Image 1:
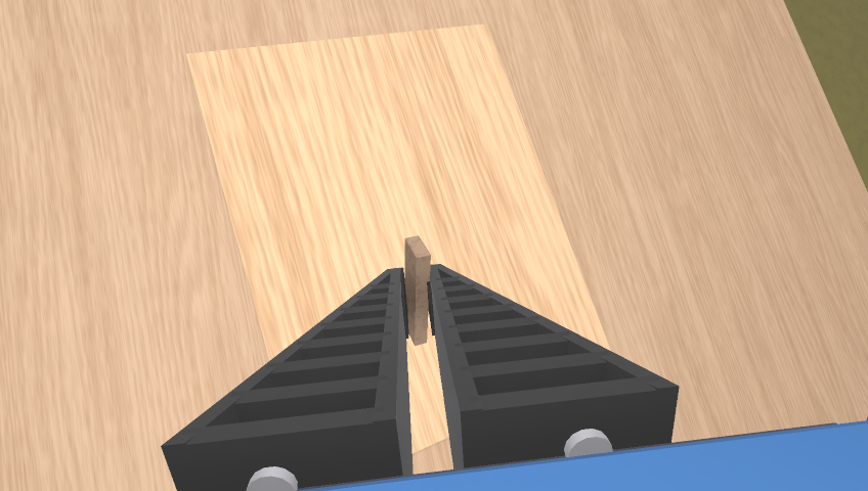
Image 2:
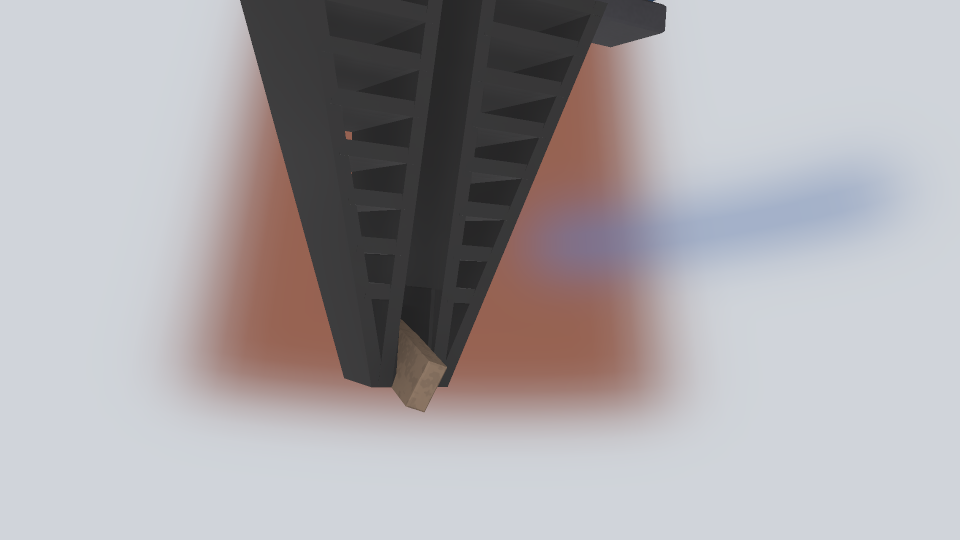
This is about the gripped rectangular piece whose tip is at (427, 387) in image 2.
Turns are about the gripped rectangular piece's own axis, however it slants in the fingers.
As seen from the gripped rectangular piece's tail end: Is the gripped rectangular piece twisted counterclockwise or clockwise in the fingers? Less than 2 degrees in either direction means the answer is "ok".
Counterclockwise
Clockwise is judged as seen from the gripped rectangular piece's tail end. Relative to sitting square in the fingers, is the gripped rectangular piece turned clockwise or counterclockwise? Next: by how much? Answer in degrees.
16 degrees counterclockwise
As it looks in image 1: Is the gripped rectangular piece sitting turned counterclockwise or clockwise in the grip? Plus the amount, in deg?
16 degrees counterclockwise
